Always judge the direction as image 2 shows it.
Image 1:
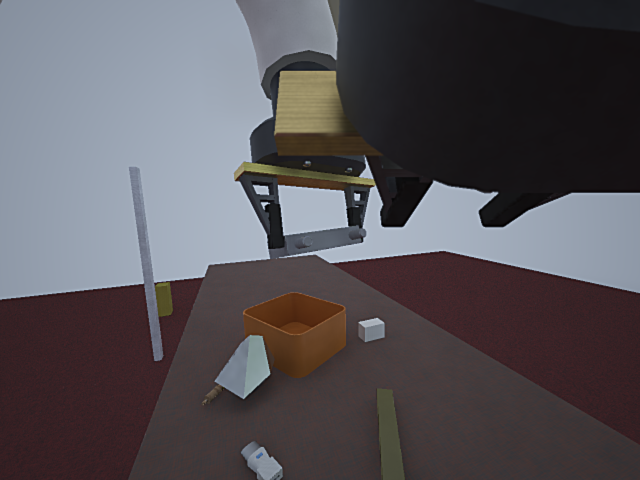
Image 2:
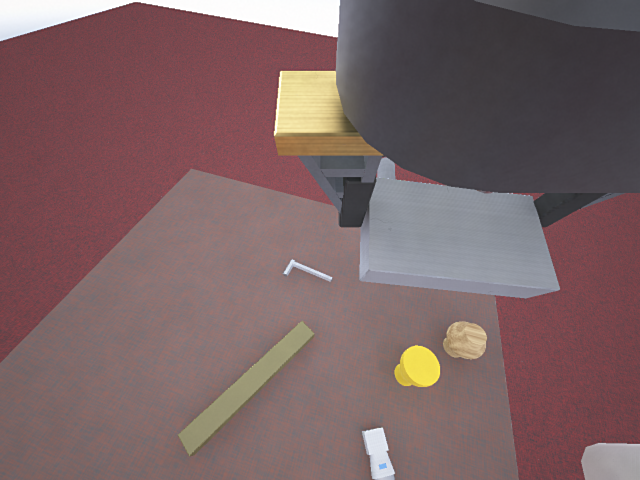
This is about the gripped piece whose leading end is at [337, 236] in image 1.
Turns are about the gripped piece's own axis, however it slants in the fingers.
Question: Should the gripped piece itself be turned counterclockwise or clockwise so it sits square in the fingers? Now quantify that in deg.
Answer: 4.6° counterclockwise
